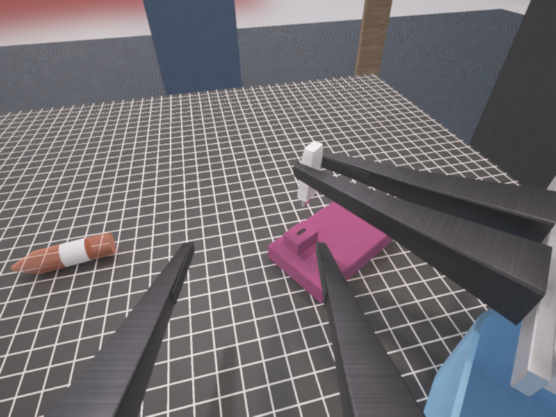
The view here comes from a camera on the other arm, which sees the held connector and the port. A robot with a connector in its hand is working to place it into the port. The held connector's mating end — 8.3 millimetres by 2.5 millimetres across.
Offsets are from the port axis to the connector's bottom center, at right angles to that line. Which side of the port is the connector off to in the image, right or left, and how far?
Right, 2.1 mm
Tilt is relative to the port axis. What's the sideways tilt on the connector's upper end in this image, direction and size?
Right, 4°
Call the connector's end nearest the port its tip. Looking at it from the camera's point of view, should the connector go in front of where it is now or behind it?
behind
